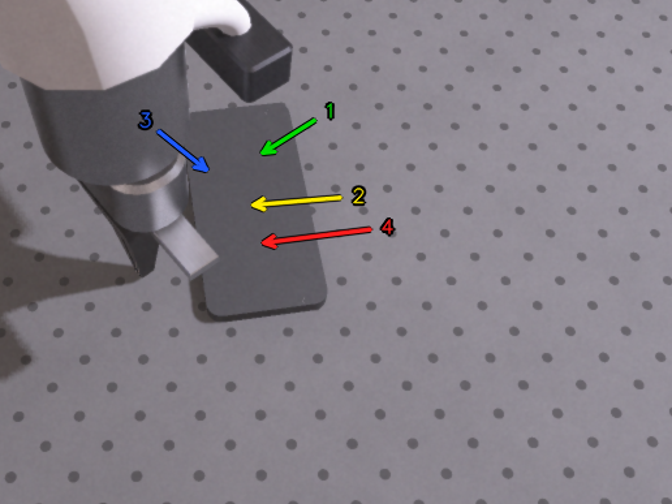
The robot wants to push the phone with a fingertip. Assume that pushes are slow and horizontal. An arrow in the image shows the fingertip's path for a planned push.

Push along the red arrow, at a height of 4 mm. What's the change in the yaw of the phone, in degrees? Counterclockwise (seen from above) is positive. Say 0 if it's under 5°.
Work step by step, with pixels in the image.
The push goes from (369, 229) to (264, 242).
In the image, it goes mostly left.
The center of mass is at (250, 205).
The push's line passes below the center of mass.
Pushing left, below the center of mass, turns it clockwise.
Answer: -21
